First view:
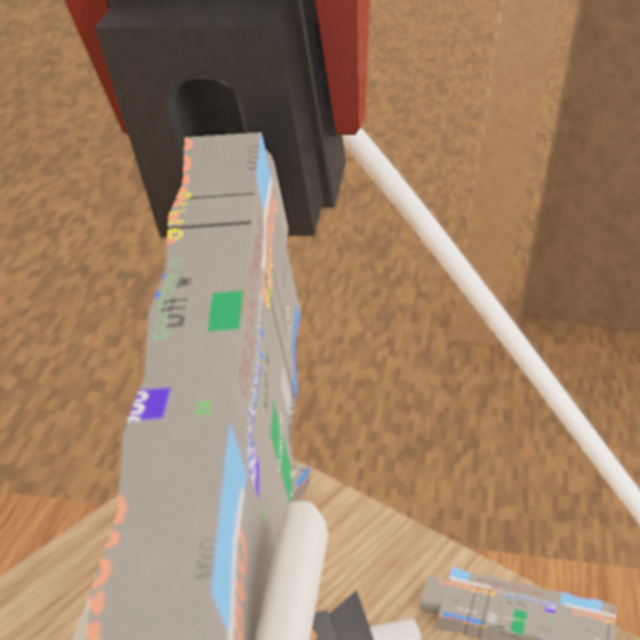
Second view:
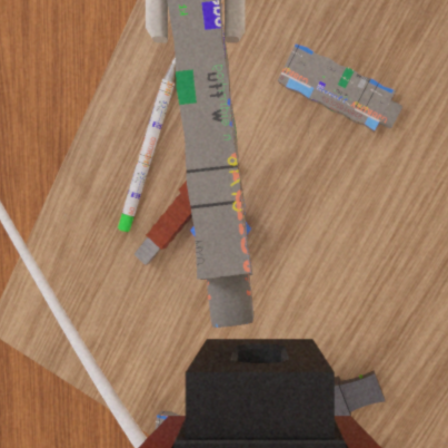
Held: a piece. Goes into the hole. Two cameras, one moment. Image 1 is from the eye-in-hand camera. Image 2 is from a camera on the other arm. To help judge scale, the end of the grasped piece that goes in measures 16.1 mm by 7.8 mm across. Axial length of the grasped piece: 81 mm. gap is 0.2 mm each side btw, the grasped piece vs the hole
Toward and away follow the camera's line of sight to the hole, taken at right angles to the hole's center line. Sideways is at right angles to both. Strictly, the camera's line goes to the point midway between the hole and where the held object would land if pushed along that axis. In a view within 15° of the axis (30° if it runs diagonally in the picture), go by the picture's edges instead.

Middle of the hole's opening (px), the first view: [213, 140]
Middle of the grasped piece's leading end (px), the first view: [251, 193]
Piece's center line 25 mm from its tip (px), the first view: [238, 312]
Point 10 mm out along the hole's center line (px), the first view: [196, 178]
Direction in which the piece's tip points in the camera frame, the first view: [-0.14, -0.71, 0.69]
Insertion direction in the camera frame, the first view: [-0.03, -0.68, 0.73]
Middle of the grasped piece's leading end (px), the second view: [234, 322]
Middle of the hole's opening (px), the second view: [259, 352]
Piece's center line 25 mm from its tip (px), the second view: [219, 194]
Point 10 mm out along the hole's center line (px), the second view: [259, 297]
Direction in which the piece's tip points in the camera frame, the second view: [0.11, 0.99, -0.05]
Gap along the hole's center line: 5 mm
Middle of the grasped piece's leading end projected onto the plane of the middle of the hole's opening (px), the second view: [234, 346]
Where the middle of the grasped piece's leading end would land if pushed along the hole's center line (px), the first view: [258, 176]
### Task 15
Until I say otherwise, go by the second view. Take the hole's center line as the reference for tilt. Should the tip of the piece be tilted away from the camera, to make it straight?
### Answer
Yes
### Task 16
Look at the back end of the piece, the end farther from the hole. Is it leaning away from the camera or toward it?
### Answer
Away
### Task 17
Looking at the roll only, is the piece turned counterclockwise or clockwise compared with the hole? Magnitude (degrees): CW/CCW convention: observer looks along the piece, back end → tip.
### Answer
0.0 degrees
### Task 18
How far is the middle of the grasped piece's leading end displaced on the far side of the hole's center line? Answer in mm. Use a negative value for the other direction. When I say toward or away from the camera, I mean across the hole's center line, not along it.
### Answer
6
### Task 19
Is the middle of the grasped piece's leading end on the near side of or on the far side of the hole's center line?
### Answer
Far side
